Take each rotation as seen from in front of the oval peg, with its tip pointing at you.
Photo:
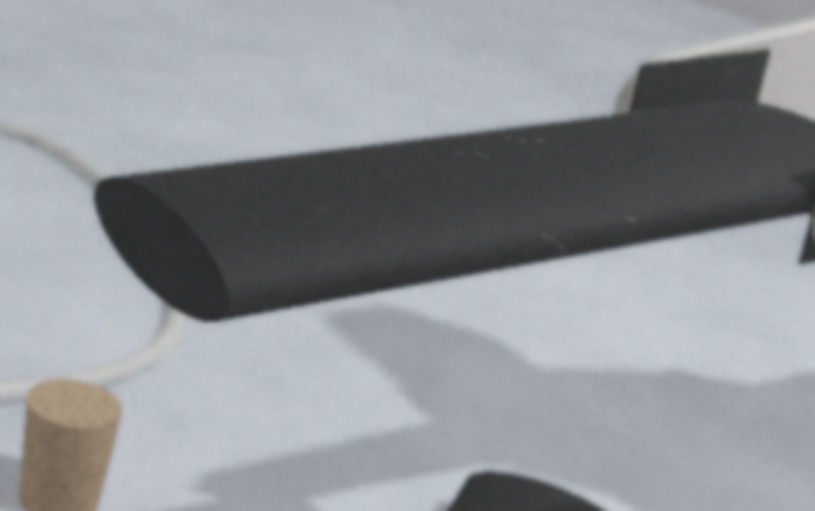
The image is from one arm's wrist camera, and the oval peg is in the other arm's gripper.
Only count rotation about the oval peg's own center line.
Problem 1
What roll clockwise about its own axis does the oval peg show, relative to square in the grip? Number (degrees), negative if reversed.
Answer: 0
